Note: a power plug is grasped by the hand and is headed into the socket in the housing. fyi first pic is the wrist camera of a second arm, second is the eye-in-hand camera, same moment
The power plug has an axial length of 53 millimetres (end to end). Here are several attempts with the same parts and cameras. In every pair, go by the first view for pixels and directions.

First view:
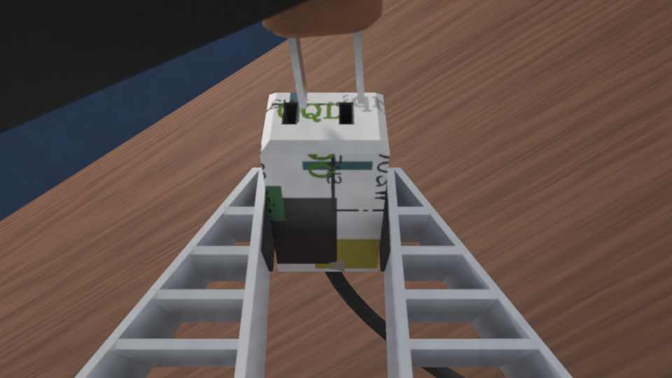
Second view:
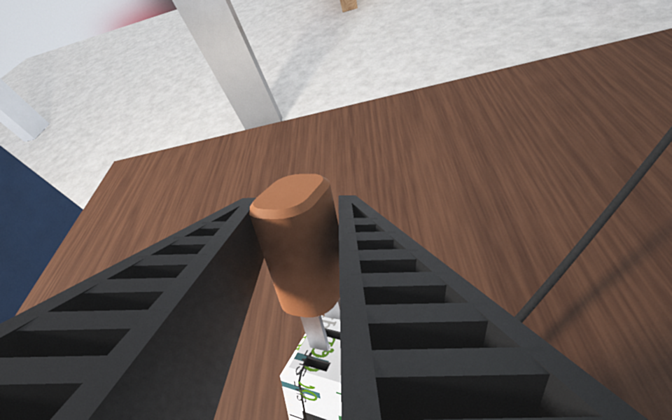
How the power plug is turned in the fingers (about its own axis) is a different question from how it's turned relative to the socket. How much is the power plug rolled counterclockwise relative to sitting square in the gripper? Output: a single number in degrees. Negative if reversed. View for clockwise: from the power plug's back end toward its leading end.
-21
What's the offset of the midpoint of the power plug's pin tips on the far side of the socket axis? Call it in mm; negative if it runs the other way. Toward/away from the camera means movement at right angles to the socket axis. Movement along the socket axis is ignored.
-0.2
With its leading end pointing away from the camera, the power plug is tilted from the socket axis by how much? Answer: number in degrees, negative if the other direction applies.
-4
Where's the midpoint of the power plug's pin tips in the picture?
(332, 99)
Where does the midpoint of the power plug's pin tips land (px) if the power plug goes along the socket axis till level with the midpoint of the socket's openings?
(332, 113)
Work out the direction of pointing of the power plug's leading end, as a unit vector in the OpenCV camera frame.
[0.09, 0.74, 0.67]

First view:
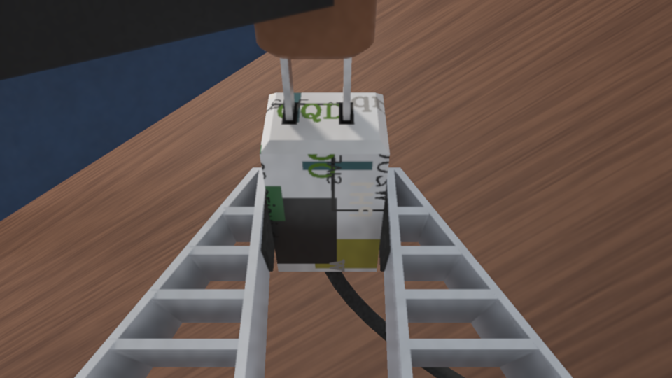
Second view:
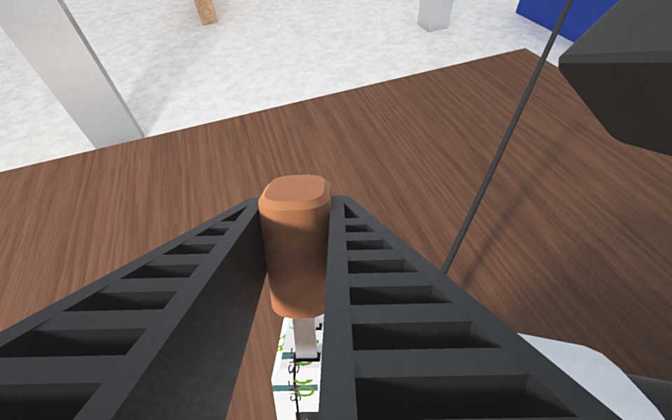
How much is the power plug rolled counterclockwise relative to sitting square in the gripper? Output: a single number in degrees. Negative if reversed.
0
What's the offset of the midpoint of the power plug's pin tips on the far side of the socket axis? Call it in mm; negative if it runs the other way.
0.0
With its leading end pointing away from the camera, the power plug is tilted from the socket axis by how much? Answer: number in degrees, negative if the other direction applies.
0
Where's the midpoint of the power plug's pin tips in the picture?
(318, 112)
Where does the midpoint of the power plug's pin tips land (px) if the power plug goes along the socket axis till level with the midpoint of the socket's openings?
(318, 113)
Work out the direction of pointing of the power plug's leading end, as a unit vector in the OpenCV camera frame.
[0.00, 0.69, 0.73]

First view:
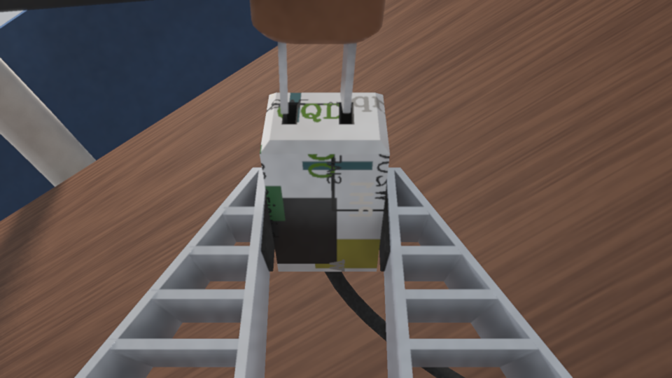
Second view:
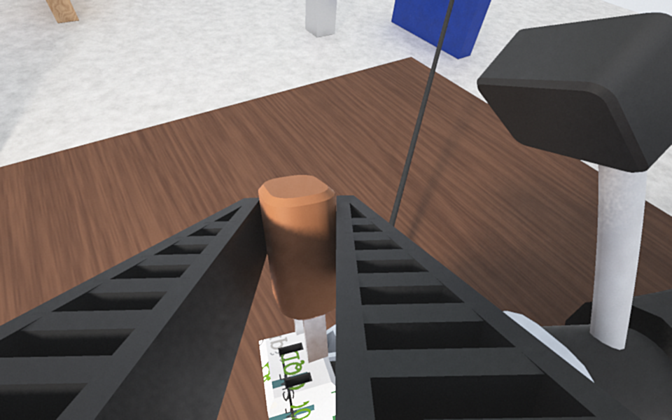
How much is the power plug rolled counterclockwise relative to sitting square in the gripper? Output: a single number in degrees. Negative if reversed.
+22
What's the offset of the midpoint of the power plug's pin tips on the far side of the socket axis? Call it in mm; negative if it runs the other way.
-5.8
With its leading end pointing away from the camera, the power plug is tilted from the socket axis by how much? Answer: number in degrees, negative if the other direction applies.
0
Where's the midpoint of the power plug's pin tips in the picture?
(314, 105)
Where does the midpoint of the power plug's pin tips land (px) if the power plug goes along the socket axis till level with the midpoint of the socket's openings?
(315, 129)
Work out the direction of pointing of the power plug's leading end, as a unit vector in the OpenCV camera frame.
[-0.05, 0.69, 0.72]

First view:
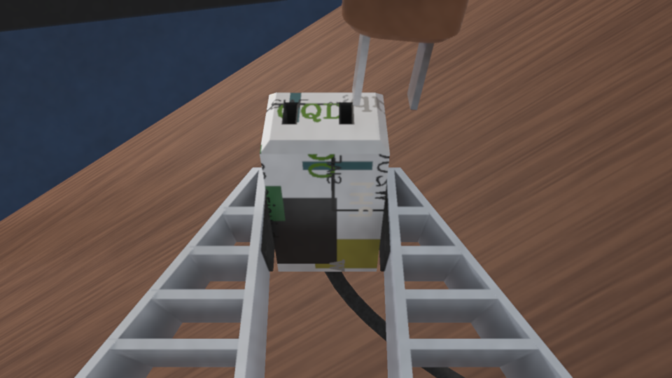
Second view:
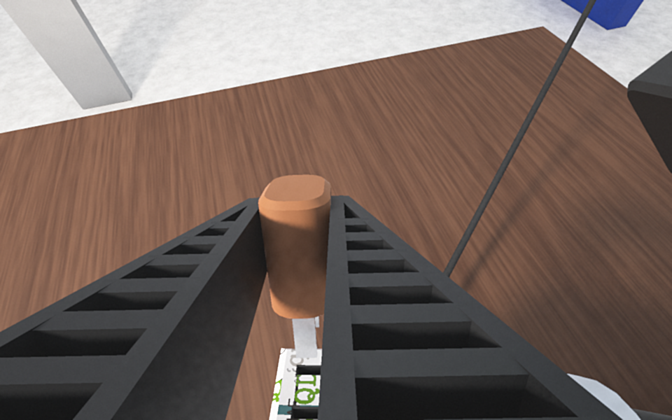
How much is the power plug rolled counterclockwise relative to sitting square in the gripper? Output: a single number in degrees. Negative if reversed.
0
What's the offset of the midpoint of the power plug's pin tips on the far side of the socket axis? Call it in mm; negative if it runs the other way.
+1.4
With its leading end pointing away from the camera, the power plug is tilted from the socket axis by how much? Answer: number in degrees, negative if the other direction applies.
-3
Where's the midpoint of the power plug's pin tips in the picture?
(383, 100)
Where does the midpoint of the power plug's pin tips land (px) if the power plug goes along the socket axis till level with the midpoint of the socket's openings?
(382, 110)
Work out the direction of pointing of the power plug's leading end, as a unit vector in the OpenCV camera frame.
[-0.10, 0.72, 0.69]

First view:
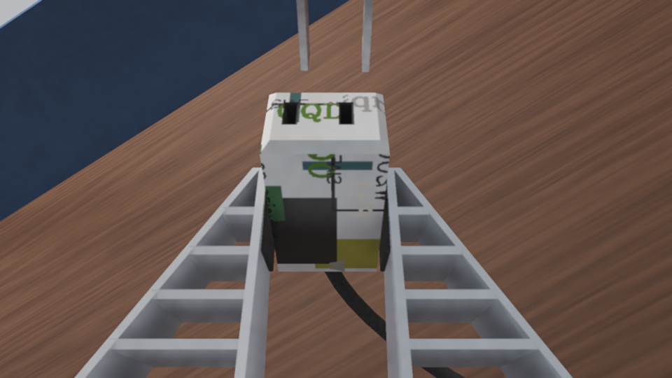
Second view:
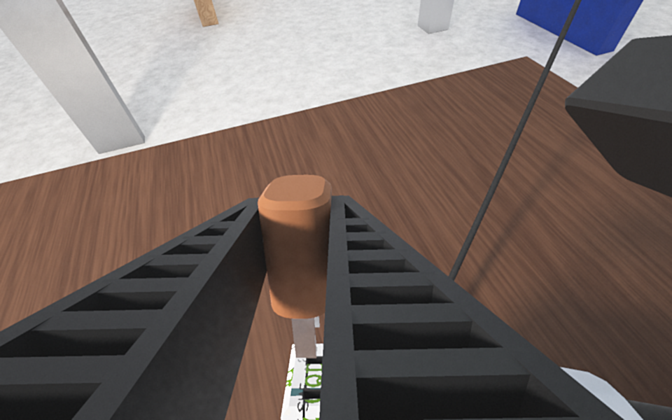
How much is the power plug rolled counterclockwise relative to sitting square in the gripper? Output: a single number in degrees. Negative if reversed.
-2
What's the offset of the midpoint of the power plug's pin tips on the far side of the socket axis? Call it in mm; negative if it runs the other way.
+2.2
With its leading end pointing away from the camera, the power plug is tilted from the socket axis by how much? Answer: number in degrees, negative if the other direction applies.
0
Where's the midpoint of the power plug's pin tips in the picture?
(335, 64)
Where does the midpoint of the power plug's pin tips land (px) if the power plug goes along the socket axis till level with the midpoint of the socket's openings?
(335, 106)
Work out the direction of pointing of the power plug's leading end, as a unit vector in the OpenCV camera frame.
[0.00, 0.69, 0.73]
